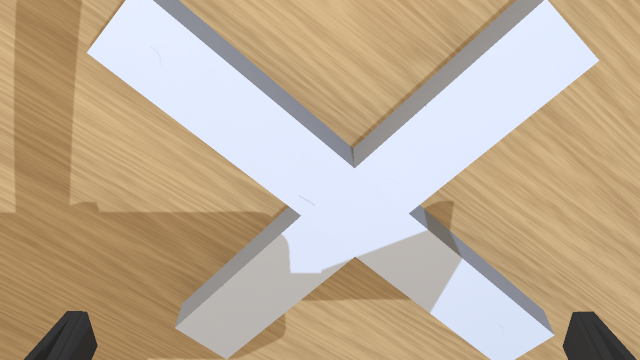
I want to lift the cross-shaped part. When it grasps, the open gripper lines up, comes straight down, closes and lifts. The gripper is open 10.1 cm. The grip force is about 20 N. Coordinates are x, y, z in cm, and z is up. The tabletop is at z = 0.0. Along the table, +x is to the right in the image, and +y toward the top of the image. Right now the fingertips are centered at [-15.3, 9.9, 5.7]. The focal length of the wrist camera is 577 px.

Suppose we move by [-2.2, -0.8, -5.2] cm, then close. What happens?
A finger hits the cross-shaped part on the way in.

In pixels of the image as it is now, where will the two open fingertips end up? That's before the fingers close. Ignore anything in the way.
[85, 216] and [424, 216]

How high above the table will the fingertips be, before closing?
0.5 cm

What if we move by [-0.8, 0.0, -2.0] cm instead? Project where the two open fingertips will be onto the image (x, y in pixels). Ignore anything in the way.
[87, 267] and [503, 267]
